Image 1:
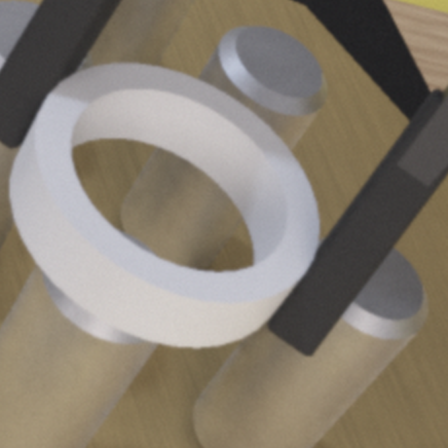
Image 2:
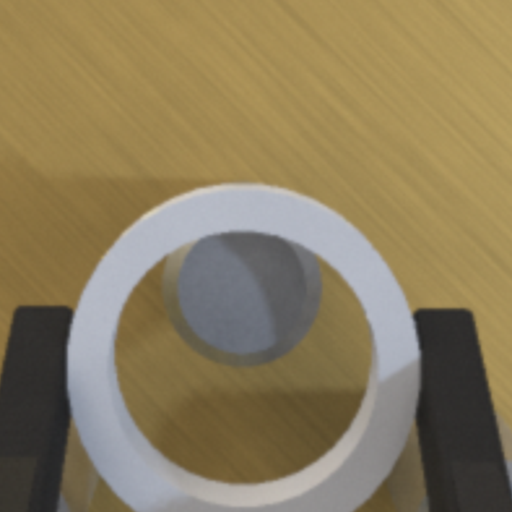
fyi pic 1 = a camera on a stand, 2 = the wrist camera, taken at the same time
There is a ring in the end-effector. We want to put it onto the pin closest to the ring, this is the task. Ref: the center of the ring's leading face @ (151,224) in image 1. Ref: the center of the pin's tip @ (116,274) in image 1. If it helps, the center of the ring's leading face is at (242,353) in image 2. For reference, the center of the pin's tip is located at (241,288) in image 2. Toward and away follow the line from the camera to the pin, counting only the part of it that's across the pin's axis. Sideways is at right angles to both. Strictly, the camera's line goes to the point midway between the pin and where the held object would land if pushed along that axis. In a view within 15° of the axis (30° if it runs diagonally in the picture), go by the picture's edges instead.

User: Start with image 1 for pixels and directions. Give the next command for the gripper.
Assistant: Shift the ring 7 mm nearer to the camera. Then guide it straight on.
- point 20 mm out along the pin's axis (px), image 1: (177,177)
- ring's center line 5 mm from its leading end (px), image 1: (166,201)
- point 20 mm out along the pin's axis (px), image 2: (242,312)
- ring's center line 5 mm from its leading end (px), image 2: (242,360)
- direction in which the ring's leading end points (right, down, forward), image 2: [0.03, 0.07, 1.00]
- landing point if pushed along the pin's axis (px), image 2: (242,346)
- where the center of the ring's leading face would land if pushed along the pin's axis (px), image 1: (138,244)
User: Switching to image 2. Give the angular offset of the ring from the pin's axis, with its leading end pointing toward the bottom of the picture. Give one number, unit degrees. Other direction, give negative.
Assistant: 0
